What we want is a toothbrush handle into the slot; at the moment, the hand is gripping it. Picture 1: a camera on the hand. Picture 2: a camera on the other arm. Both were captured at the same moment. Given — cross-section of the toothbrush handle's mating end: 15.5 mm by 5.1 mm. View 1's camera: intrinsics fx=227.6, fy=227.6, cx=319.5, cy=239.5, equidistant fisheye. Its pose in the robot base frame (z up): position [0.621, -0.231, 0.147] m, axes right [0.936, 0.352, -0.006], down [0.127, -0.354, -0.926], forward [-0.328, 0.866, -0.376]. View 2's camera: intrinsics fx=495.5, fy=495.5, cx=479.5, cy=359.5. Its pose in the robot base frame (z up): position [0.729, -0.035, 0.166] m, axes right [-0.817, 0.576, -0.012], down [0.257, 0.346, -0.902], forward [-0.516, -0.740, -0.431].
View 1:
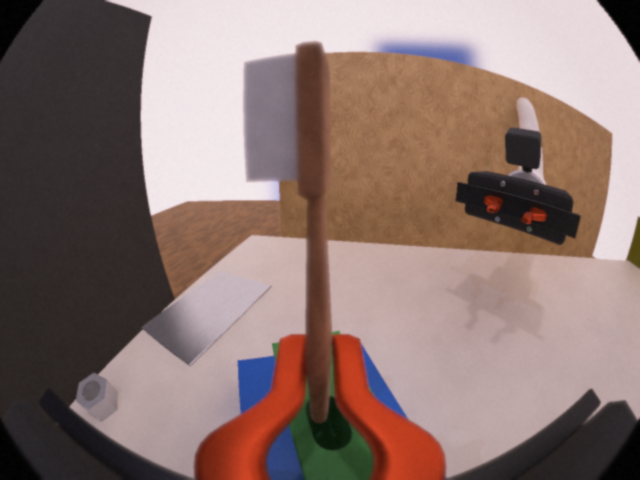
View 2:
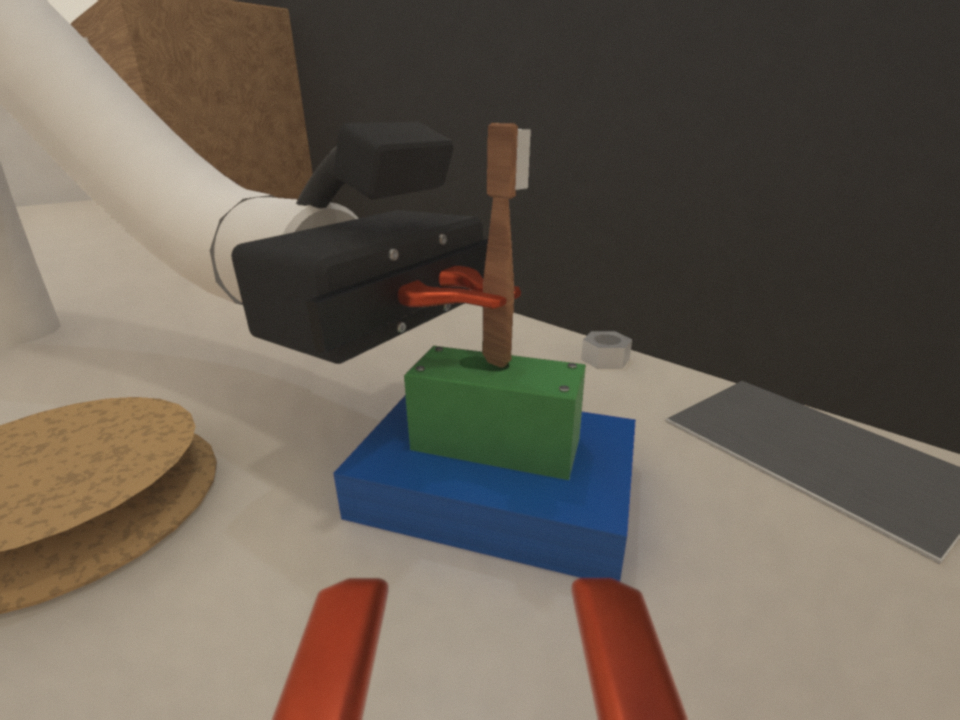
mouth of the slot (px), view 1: [327, 421]
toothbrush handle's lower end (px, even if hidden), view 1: [321, 408]
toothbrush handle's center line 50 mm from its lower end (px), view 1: [318, 299]
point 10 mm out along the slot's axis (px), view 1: [328, 409]
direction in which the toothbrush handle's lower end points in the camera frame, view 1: [0.01, 0.93, 0.36]
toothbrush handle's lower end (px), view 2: [496, 363]
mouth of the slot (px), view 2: [484, 363]
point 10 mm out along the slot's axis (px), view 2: [483, 343]
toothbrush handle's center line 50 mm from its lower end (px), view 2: [499, 253]
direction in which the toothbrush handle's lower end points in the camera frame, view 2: [-0.01, 0.90, 0.44]
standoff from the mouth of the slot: 0 mm
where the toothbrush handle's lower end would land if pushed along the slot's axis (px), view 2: [496, 364]
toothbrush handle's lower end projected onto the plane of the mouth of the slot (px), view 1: [321, 409]

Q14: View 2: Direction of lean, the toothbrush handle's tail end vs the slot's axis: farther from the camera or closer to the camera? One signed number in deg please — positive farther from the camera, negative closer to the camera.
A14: 0

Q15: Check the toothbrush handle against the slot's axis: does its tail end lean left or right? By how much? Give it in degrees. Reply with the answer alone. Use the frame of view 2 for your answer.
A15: right, 1°

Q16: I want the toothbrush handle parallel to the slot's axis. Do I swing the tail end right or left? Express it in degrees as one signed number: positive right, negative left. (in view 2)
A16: -1

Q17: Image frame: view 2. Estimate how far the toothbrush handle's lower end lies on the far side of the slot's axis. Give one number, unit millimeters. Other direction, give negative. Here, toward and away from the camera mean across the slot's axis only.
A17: -1

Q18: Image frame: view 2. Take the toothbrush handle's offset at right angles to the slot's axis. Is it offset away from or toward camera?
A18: Toward

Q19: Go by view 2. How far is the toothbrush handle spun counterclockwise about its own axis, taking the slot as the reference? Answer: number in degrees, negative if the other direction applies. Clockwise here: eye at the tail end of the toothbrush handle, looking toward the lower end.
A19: -24

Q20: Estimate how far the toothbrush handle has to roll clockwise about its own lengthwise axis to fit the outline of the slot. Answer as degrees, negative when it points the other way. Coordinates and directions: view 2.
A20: -24

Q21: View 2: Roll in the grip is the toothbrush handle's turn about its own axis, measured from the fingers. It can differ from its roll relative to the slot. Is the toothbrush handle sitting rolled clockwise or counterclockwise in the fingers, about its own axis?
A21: clockwise

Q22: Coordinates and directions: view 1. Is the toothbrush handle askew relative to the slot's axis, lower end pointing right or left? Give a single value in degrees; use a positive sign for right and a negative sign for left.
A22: 1
